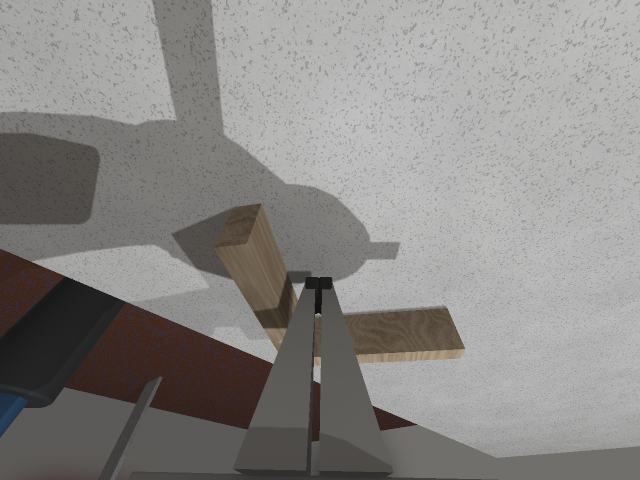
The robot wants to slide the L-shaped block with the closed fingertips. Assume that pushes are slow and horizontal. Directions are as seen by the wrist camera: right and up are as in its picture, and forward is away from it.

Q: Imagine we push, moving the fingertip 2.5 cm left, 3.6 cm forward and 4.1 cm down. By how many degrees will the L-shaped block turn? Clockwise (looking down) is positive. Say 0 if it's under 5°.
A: -23

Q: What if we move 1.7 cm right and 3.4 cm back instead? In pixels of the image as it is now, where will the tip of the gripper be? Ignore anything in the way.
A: [355, 294]

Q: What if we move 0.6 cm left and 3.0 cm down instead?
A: [309, 331]

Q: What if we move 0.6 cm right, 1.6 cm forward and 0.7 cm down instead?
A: [327, 288]

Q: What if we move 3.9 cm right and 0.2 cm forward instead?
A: [381, 280]
